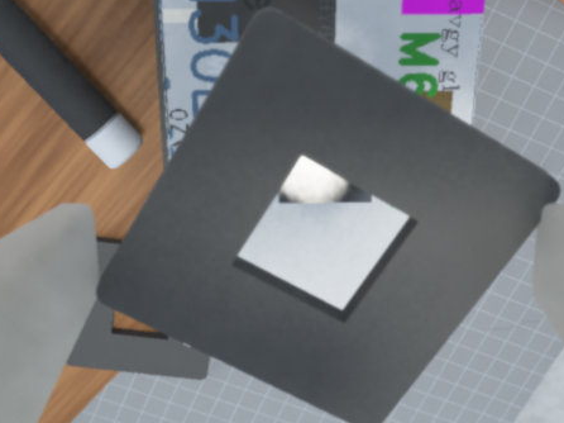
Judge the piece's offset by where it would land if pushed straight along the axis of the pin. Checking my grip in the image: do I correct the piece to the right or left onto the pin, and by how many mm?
Right, 3 mm
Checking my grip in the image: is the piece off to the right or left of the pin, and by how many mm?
Left, 3 mm
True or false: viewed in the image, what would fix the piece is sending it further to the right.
True
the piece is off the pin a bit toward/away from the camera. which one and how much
away, 2 mm
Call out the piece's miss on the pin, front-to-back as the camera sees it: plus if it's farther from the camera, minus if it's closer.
+2 mm
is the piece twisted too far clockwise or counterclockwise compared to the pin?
clockwise
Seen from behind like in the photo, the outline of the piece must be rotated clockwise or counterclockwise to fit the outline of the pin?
counterclockwise
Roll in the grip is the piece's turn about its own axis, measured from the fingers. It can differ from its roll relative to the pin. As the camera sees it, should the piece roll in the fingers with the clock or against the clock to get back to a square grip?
against the clock
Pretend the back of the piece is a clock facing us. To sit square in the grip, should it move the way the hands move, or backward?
It should move backward, 31°.
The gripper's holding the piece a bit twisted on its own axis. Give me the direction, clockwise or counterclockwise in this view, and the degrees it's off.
Clockwise, 31°
